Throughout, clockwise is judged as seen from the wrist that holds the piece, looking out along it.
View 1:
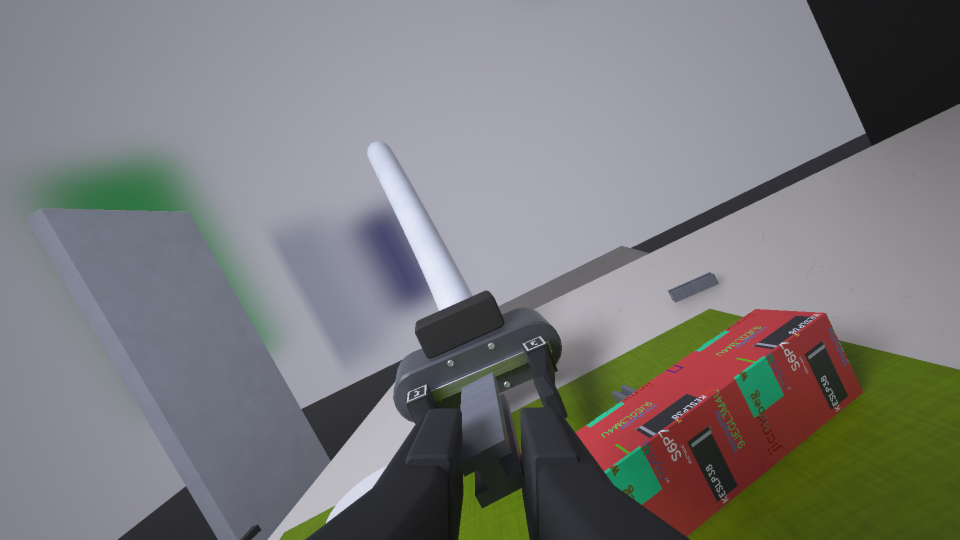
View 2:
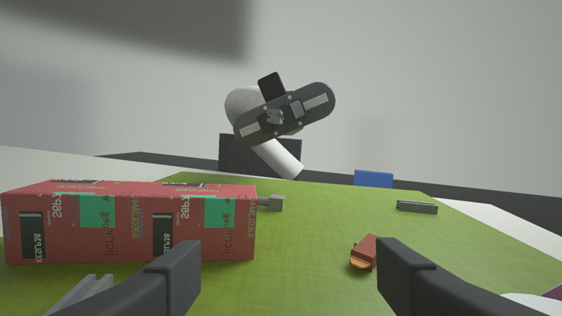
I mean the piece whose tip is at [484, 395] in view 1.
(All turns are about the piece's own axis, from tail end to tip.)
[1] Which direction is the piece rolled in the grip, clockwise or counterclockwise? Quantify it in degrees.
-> 26 degrees counterclockwise
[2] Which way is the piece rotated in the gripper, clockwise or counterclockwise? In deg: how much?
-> 26 degrees counterclockwise
